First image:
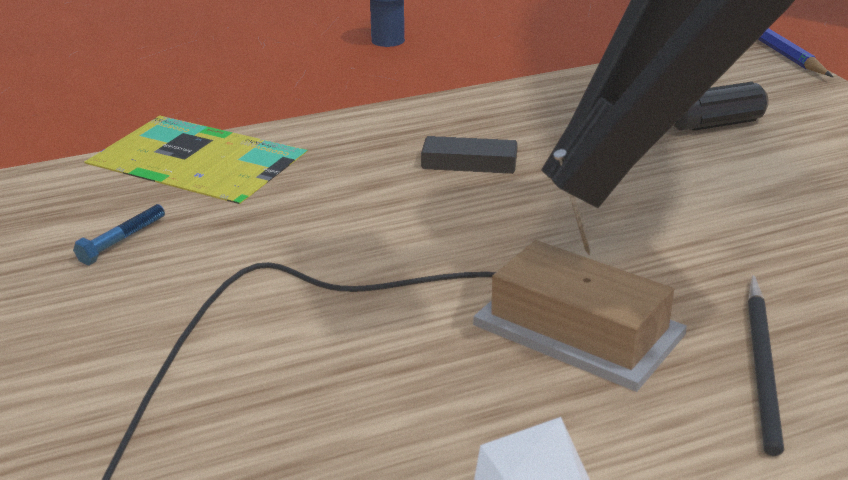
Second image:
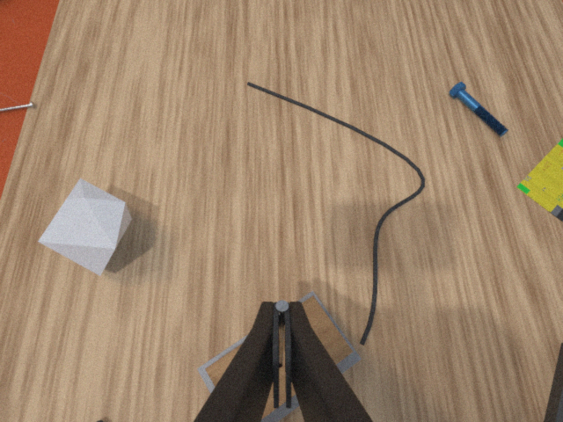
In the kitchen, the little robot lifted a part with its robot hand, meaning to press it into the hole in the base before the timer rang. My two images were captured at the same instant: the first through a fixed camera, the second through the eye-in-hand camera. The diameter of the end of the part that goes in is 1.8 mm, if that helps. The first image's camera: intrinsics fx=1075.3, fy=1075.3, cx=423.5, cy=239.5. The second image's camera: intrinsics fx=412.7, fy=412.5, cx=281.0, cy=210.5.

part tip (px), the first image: (589, 255)
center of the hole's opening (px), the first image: (586, 280)
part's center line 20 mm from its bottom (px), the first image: (576, 209)
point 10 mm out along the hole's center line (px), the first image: (588, 255)
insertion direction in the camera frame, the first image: [0.01, 0.85, 0.53]
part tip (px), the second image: (280, 363)
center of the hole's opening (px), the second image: (279, 364)
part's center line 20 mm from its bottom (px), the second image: (281, 339)
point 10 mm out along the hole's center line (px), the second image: (279, 362)
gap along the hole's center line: 10 mm
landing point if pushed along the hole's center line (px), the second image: (280, 365)
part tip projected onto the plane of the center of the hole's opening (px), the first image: (587, 279)
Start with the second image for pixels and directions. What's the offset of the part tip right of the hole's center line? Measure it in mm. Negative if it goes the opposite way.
0
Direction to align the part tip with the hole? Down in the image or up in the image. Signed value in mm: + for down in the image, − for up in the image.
0
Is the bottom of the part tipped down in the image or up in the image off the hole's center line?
down
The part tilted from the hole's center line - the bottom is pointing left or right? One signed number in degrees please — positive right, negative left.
0
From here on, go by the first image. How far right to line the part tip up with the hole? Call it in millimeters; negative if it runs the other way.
0
